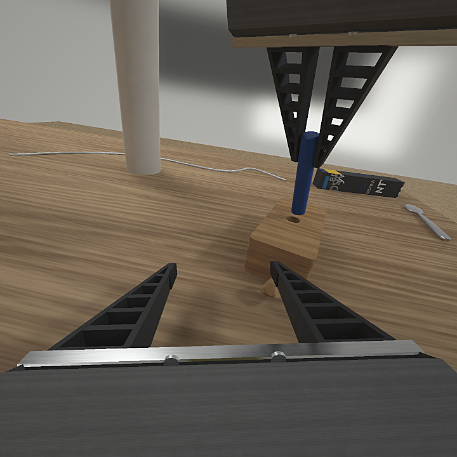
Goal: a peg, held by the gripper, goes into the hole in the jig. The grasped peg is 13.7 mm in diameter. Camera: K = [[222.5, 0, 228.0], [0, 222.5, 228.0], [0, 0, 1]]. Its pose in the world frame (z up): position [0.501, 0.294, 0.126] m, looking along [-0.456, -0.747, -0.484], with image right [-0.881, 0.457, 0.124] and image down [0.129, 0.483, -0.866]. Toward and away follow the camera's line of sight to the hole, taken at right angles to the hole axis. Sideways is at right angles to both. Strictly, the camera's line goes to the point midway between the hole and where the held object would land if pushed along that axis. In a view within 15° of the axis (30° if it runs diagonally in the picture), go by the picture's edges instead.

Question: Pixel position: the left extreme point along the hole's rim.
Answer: [286, 217]
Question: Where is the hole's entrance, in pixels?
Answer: [293, 219]
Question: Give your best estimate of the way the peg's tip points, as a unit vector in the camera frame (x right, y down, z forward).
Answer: [0.09, 0.71, 0.70]
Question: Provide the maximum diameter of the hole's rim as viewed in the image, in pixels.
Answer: 14 px
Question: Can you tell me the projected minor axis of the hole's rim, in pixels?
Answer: 6 px
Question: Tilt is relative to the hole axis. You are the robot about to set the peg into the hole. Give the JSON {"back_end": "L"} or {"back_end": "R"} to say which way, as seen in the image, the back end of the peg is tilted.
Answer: {"back_end": "L"}
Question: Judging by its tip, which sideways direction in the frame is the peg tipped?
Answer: Right
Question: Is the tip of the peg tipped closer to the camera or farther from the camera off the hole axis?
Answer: Farther
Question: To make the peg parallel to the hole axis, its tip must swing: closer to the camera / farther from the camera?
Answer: Closer
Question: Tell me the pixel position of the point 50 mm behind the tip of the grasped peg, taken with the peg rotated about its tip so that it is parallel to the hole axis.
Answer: [313, 160]
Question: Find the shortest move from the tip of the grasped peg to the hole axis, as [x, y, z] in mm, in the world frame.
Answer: [4.4, 0.6, 0.0]
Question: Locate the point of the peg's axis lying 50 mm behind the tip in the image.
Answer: [305, 166]
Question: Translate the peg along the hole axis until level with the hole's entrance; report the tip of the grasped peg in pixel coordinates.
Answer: [295, 218]
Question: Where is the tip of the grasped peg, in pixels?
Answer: [298, 211]
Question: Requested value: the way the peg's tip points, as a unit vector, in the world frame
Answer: [-0.31, -0.14, -0.94]
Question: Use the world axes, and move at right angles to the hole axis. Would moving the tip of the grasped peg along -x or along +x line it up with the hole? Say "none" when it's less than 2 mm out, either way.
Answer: +x
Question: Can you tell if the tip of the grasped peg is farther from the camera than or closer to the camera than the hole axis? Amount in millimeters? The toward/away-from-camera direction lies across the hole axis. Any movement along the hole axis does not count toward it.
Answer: Unclear from this view: probably between 3 mm closer and 8 mm farther. A closer look or another angle would help.
